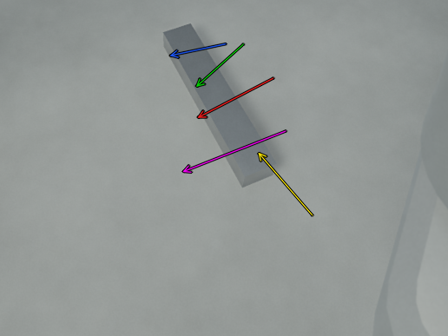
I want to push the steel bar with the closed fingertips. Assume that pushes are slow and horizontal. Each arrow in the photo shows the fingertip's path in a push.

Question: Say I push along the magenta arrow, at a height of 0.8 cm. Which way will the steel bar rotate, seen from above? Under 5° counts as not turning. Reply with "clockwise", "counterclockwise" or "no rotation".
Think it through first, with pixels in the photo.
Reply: The push goes from [285, 131] to [183, 171].
In the photo, it goes mostly left.
The center of mass is at [214, 99].
The push's line passes below the center of mass.
Pushing left, below the center of mass, turns it clockwise.
Answer: clockwise
